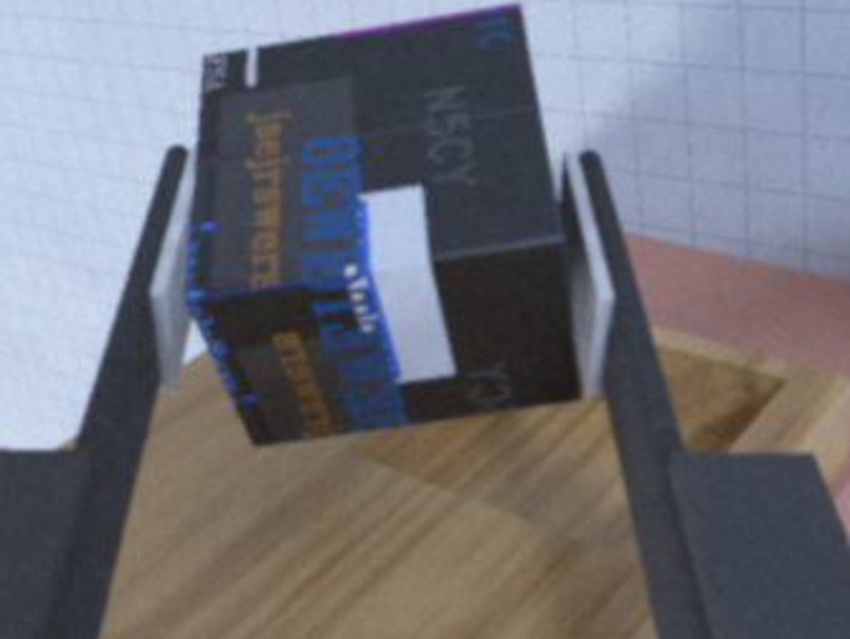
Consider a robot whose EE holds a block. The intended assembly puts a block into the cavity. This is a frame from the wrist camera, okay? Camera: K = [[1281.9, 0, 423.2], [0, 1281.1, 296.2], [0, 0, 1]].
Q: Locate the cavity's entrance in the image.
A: (570, 415)
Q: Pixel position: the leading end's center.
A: (407, 300)
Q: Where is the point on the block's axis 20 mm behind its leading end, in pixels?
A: (384, 211)
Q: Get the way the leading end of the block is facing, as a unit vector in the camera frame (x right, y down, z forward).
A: [0.16, 0.64, 0.76]
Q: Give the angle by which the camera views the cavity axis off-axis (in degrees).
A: 55.4
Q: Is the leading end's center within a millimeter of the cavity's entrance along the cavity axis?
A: no
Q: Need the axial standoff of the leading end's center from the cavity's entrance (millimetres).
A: 21.5
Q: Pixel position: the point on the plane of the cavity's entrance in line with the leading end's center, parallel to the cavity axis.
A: (421, 416)
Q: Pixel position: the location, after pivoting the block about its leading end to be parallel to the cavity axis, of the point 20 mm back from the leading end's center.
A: (393, 181)
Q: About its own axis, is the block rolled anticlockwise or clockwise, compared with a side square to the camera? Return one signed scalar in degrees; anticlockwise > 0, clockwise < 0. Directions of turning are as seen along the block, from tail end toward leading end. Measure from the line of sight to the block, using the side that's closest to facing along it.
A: -7.9
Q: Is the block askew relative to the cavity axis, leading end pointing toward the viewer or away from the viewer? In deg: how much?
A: 20.7° away
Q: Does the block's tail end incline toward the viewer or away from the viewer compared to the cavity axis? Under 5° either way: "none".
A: toward
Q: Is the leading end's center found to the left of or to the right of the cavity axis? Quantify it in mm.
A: 23.7 mm left
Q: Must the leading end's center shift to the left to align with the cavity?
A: no
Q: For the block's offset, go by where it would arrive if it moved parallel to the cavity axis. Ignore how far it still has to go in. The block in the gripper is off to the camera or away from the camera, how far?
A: Away from the camera, 3.1 mm.
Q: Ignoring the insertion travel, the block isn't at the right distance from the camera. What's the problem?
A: It's too far from the camera.
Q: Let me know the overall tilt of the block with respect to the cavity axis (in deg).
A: 21.0
